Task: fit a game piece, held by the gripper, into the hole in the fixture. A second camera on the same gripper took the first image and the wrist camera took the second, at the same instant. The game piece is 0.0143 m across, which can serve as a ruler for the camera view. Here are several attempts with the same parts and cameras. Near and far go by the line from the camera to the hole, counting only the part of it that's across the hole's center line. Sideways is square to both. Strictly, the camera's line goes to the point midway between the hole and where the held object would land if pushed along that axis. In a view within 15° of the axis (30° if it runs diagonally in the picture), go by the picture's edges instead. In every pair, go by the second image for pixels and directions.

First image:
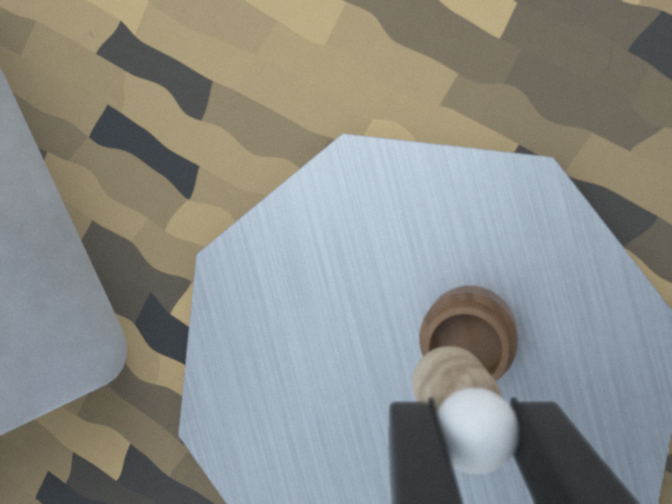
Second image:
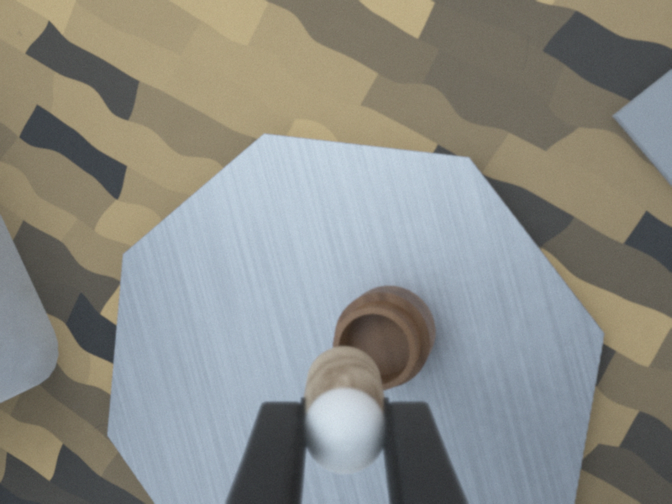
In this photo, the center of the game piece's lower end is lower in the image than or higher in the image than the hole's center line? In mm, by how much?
Lower, 1.7 mm

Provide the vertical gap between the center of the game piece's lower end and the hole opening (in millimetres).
21.0 mm

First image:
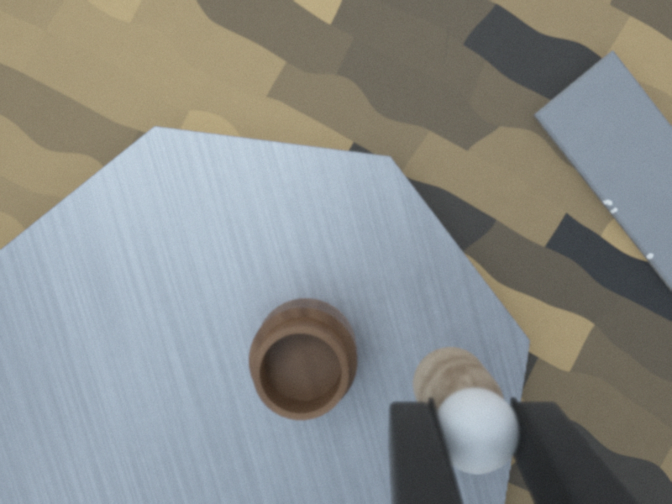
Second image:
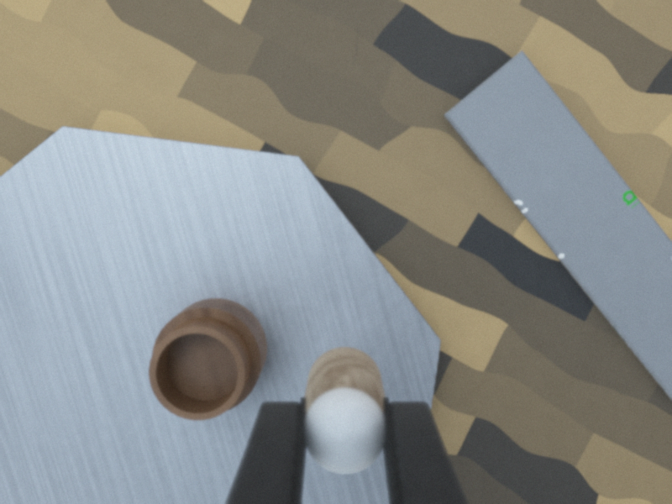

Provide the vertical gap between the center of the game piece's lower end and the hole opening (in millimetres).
1.6 mm

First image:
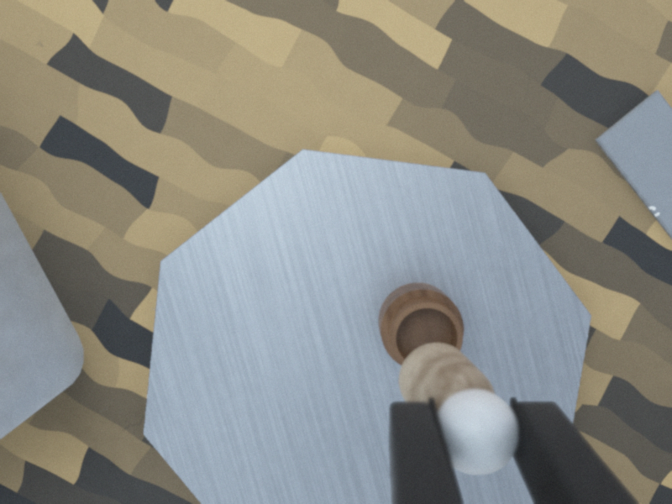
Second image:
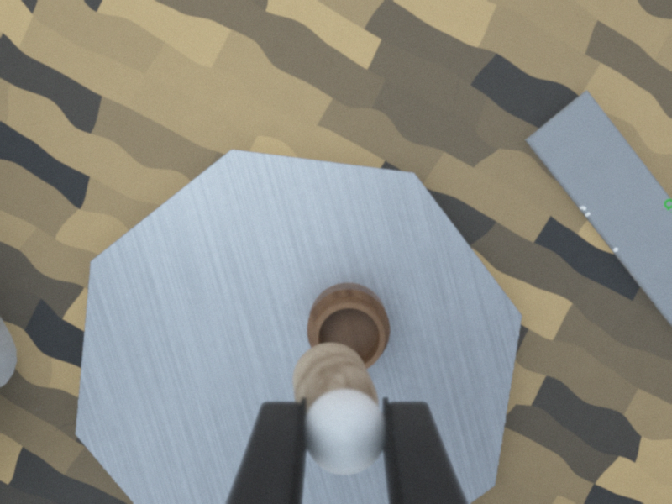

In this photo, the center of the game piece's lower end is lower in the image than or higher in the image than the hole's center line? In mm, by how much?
Higher, 3.2 mm

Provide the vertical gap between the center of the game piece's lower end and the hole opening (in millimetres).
47.0 mm
